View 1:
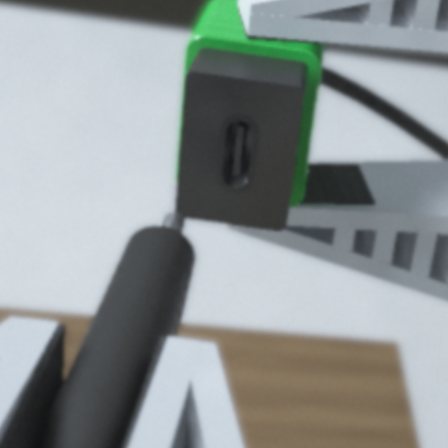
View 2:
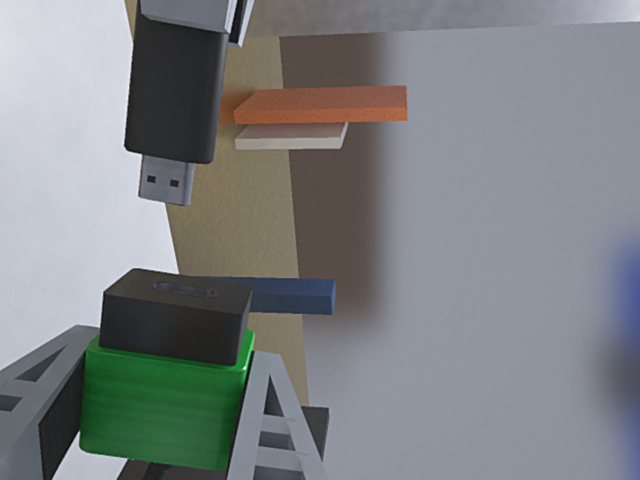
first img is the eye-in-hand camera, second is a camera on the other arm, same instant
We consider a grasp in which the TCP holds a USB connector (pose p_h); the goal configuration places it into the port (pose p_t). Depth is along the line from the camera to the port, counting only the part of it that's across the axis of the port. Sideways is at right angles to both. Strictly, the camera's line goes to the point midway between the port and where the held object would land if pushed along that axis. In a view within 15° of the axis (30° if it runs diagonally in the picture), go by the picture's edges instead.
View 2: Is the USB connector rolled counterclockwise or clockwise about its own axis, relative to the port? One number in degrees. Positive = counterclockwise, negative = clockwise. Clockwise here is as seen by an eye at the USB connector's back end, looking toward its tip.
-7

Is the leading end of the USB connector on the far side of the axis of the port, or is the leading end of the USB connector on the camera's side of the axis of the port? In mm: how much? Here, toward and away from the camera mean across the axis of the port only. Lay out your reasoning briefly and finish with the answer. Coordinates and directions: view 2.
View 2: tip at [163, 201], port at [184, 289]
View 1: tip at [169, 242], port at [237, 154]
Let g be the gap along the axis, d the offset away from view 2's camera, and s the offset to the right in view 2
s ≈ -4.5 mm
In view 2 it looks 13.3 mm out along the axis: 0.95 g + 0.32 d + 0.01 s = 13.3
In view 1 it looks -4.3 mm across the axis (right is positive): -0.93 d - 0.38 s = -4.3
Solving: g = 11.9 mm, d = 6.5 mm
Final answer: far side, 6.5 mm
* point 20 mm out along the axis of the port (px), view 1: [209, 243]
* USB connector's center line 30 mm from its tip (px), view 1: [96, 436]
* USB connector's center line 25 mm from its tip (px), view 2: [181, 35]
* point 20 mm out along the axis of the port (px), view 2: [199, 157]
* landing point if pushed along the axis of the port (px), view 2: [155, 273]
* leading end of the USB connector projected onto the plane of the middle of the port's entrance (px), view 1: [189, 190]

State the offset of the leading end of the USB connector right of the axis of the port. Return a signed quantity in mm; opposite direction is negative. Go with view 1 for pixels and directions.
-4.0

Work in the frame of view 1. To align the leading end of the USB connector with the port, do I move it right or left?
right

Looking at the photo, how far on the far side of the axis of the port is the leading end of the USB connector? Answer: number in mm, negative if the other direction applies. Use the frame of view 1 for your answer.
+6.7

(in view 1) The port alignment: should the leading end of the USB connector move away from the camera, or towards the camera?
towards
